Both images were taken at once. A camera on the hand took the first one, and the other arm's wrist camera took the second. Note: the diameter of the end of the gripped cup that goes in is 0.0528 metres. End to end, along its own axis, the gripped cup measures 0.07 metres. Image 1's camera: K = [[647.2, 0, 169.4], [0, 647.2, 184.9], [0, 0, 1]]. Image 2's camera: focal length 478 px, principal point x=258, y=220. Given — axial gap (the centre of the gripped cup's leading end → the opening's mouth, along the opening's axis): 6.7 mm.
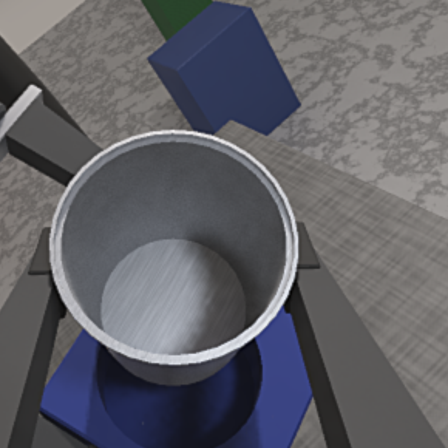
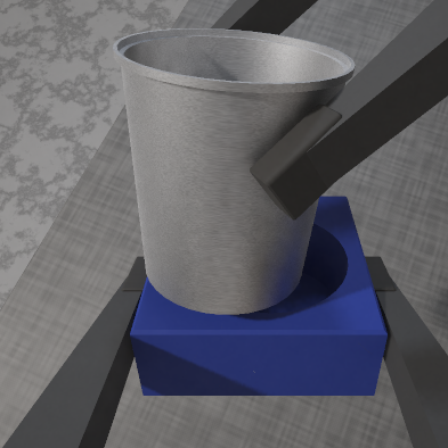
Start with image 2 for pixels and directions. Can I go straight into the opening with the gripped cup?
No. Swing the gripped cup's rear end 4.7° to the left and 2.9° toward the viewer, pivoting on its leading end. Shift the gripped cup 15.8 mm to the right and 10.6 mm away from the viewer. Then push it straight in.
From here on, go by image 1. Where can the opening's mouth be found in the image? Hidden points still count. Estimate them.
x=179, y=367
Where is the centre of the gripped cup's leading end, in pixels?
x=173, y=307
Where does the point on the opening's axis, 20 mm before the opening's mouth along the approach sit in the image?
x=179, y=349
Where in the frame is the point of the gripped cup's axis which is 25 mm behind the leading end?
x=173, y=287
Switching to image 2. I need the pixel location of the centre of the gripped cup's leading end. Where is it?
x=224, y=261
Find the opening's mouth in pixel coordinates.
x=269, y=257
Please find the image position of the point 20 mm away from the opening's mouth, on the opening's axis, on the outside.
x=270, y=211
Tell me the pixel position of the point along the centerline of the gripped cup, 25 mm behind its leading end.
x=228, y=197
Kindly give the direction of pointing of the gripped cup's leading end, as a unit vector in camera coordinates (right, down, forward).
[-0.08, 0.85, 0.51]
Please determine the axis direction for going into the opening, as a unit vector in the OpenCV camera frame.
[0.00, 0.83, 0.56]
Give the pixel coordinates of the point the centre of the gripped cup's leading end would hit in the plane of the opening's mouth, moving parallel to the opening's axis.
x=225, y=276
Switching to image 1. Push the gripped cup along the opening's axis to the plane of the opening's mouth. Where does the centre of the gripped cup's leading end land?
x=173, y=314
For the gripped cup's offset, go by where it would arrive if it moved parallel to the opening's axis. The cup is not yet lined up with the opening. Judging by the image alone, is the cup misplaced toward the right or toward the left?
Toward the left
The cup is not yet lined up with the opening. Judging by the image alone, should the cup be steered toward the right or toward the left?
Toward the right
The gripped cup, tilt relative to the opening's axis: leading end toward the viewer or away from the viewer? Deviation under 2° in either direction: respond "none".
Away
